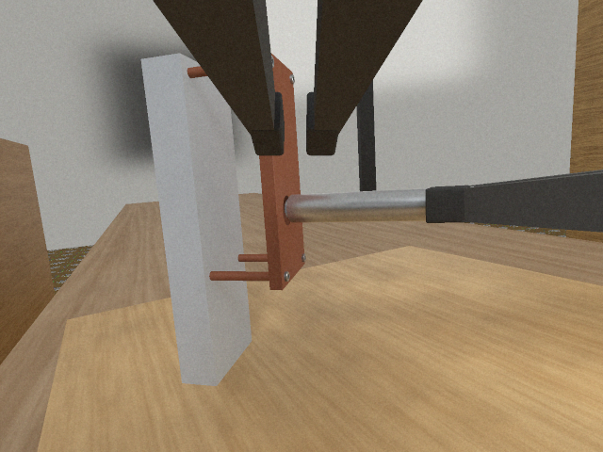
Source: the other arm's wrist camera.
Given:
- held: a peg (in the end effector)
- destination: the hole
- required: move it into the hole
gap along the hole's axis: 1.0 mm
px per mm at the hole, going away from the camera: 0.5
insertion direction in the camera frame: [-0.97, 0.02, 0.24]
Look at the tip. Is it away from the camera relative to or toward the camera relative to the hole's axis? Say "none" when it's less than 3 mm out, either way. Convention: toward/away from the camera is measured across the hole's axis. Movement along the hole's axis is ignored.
none
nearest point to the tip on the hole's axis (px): [289, 210]
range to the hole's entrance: 19.5 cm
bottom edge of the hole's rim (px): [287, 225]
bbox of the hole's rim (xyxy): [283, 195, 291, 225]
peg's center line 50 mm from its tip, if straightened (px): [384, 205]
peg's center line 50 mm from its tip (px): [383, 206]
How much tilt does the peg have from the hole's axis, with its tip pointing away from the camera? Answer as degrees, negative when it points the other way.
9.2
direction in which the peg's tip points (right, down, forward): [-0.92, 0.01, 0.39]
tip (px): [289, 208]
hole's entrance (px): [287, 210]
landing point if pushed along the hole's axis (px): [287, 208]
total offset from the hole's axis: 0.9 mm
